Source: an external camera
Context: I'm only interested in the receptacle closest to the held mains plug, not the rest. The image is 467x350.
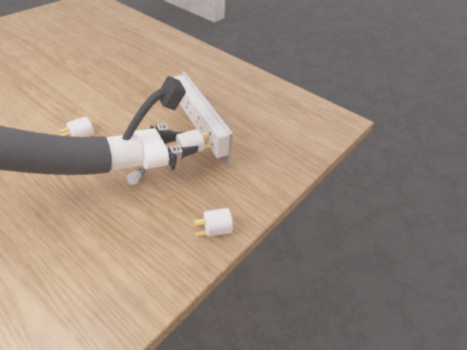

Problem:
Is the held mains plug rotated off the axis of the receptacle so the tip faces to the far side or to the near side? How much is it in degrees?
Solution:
0°

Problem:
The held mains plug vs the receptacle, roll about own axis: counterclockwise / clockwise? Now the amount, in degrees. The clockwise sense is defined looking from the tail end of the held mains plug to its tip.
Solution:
Unclear from this view: probably between 19° clockwise and 12° counterclockwise. I'd look again from closer, or from another side.

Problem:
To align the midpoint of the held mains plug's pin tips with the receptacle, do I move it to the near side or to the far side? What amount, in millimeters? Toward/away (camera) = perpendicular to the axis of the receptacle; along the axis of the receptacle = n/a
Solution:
Can't tell exactly from this view: probably between 11.0 mm to the near side and 14.0 mm to the far side. I'd look again from closer, or from another side.

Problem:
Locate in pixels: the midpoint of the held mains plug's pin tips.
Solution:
(209, 137)

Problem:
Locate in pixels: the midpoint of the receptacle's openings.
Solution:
(210, 136)

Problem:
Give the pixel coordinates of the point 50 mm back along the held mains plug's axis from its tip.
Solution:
(184, 144)

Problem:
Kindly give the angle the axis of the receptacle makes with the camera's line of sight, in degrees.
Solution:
71°

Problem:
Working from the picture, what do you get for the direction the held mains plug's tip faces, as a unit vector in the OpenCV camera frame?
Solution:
[0.89, -0.30, 0.35]

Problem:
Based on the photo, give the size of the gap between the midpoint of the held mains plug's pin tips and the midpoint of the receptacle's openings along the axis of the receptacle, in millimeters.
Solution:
1.8 mm

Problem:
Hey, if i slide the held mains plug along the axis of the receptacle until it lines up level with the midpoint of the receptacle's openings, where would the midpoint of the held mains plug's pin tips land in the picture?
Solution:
(210, 136)

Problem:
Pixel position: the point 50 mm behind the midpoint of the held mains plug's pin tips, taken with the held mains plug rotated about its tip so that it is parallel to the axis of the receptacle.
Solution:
(184, 144)
